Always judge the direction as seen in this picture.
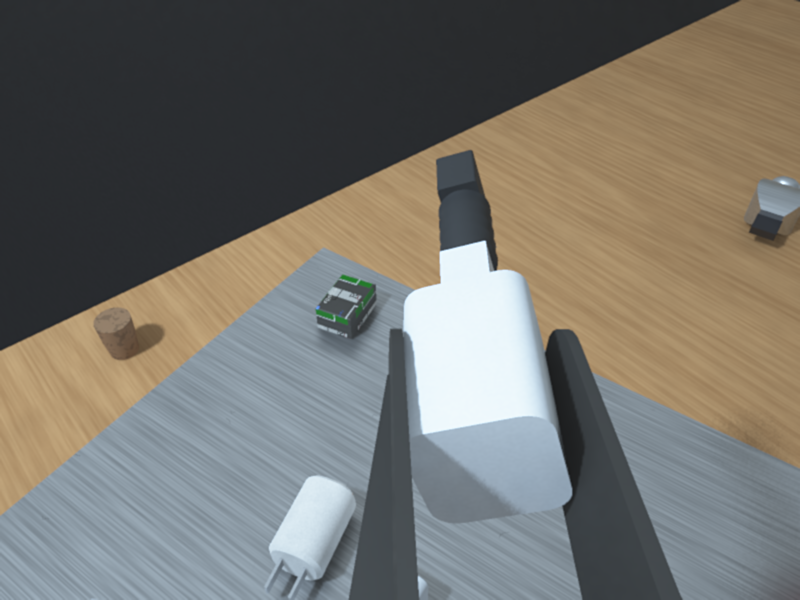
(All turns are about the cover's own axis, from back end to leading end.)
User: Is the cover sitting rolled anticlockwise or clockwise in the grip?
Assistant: anticlockwise
